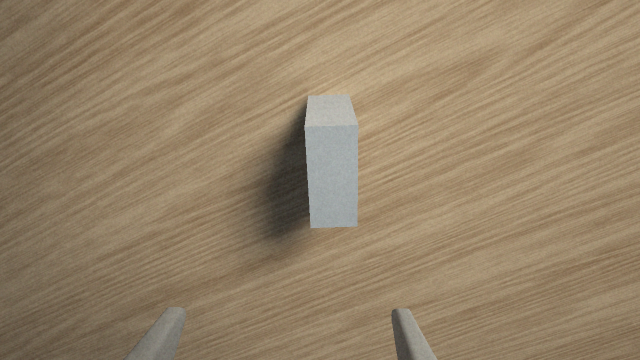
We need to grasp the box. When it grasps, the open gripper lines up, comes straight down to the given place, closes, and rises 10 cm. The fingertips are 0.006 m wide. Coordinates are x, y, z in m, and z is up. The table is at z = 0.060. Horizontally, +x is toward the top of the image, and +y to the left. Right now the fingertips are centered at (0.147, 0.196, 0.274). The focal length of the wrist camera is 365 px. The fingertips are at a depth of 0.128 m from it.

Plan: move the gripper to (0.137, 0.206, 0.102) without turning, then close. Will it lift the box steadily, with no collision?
No.

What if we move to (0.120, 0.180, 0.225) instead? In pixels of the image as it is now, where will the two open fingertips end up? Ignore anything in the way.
(258, 276) and (401, 277)

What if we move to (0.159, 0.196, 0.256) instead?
(196, 253) and (385, 255)
